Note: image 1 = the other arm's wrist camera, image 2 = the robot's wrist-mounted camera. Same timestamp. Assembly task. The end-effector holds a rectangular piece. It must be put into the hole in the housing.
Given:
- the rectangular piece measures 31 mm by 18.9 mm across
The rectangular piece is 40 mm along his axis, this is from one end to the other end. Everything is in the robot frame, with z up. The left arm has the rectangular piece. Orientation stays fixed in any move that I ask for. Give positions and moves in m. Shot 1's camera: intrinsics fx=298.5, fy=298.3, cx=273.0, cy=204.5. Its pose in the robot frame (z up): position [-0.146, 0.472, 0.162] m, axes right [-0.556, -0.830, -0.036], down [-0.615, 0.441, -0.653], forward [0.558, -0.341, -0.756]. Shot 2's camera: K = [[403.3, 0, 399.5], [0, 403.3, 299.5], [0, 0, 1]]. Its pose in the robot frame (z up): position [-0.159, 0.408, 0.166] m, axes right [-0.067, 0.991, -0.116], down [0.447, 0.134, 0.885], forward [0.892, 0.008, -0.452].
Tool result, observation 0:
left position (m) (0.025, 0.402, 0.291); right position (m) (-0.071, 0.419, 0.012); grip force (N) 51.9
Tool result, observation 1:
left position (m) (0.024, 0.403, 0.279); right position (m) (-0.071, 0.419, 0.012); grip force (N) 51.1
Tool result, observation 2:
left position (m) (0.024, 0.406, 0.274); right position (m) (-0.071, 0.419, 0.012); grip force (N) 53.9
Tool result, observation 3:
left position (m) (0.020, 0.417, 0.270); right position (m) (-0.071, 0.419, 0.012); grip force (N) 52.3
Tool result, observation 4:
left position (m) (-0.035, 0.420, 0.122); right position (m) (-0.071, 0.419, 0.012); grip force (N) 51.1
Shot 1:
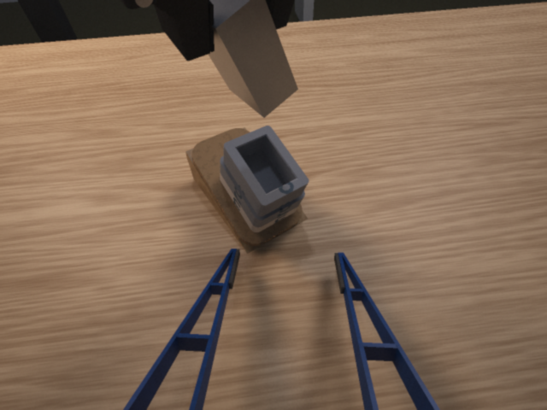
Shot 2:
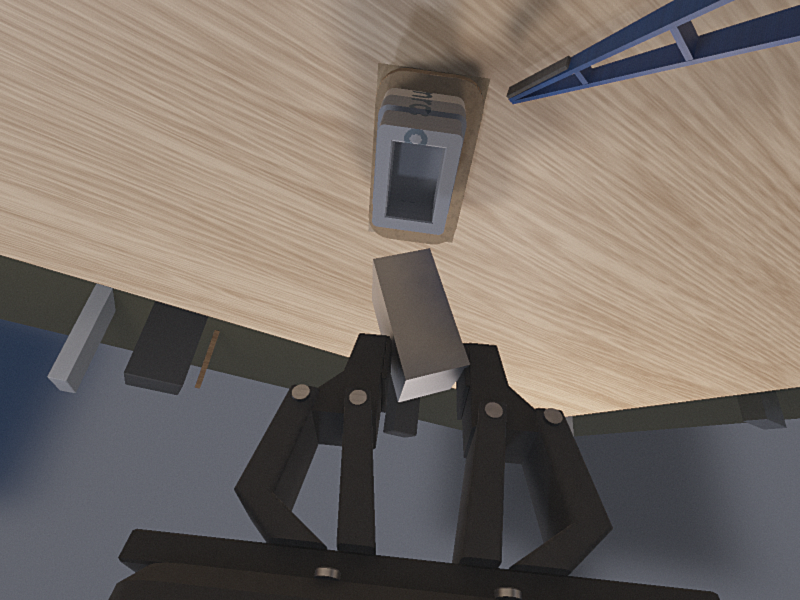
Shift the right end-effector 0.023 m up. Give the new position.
(-0.071, 0.419, 0.035)
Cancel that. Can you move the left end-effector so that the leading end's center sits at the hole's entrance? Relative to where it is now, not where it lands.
(-0.001, 0.001, -0.042)
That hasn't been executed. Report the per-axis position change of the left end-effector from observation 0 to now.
(-0.060, 0.018, -0.169)
